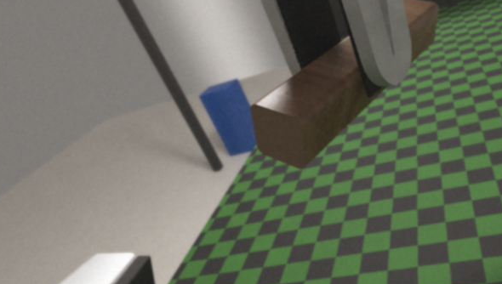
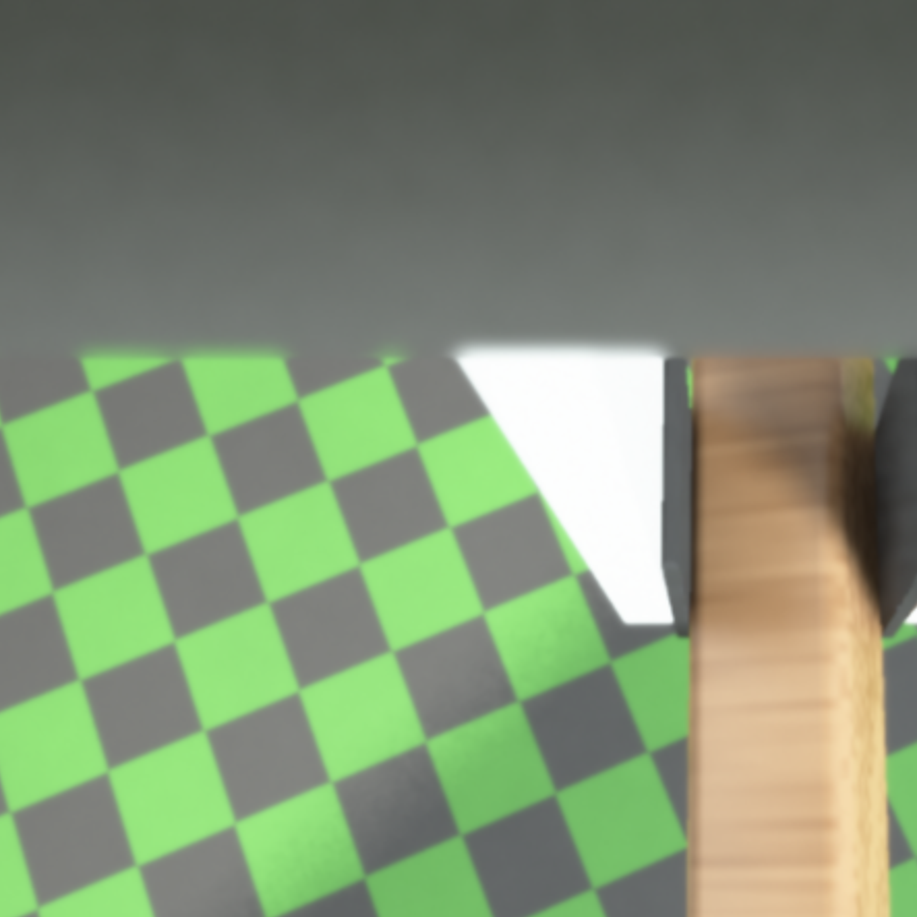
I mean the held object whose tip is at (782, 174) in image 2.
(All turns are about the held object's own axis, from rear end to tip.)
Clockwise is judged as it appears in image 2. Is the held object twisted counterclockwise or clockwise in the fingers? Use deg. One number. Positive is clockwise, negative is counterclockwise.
-21
